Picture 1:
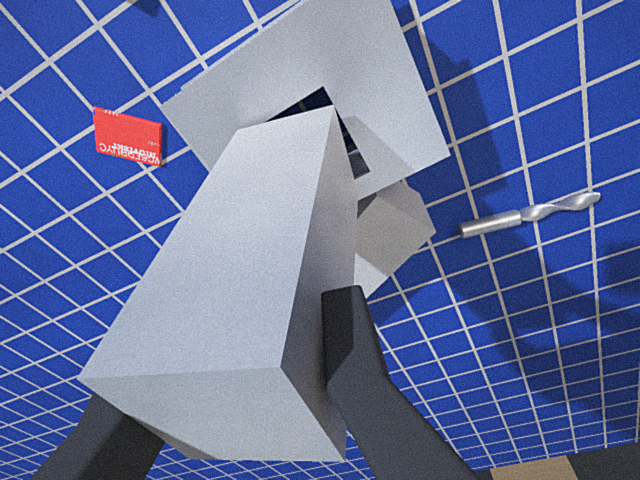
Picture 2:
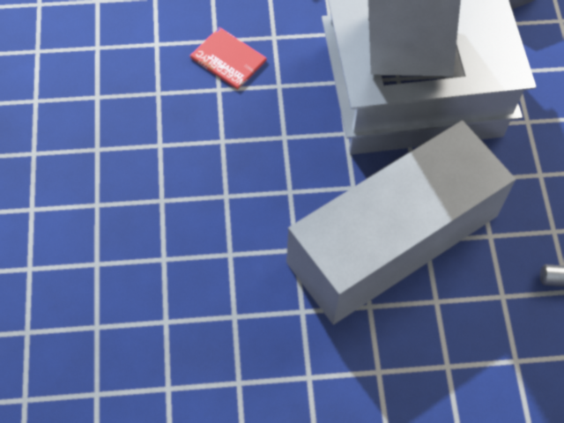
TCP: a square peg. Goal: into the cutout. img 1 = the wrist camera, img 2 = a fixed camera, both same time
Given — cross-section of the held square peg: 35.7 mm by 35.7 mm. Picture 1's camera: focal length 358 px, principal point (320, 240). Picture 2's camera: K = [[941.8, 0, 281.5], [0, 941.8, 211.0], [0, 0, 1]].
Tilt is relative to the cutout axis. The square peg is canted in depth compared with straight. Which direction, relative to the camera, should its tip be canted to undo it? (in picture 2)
Toward the camera
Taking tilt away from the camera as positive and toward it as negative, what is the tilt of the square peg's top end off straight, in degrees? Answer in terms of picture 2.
-3.0°
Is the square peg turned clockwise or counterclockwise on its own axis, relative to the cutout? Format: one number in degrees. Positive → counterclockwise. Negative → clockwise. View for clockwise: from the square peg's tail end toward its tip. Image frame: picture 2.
-13.8
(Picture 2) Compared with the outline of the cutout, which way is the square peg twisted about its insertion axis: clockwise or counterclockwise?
It's twisted clockwise.
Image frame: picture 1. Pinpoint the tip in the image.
(300, 163)
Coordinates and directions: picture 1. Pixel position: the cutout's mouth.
(305, 156)
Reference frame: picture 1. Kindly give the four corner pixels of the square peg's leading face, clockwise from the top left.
(237, 129), (333, 104), (358, 193), (274, 209)
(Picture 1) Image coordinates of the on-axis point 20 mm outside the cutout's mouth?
(303, 181)
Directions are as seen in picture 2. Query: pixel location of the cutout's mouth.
(416, 47)
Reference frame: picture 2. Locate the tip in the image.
(413, 41)
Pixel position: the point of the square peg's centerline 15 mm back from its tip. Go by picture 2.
(413, 20)
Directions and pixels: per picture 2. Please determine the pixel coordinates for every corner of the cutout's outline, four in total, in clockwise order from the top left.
(367, 18), (447, 10), (466, 76), (383, 85)
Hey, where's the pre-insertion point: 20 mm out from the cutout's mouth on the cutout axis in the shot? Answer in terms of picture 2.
(423, 18)
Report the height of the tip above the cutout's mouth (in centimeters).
0.42
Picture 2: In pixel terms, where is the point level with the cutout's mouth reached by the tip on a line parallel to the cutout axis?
(411, 47)
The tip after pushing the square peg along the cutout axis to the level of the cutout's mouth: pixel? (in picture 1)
(301, 158)
